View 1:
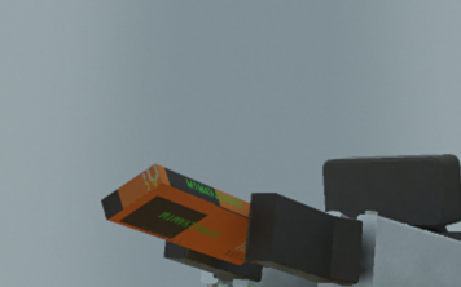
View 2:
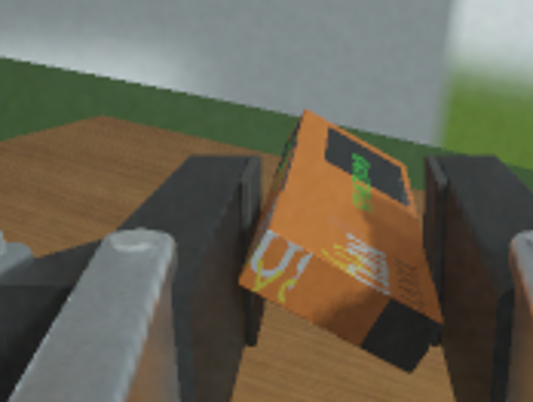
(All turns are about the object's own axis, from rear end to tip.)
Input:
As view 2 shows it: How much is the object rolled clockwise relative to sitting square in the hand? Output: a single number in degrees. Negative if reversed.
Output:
+30

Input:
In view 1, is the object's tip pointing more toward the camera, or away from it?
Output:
toward
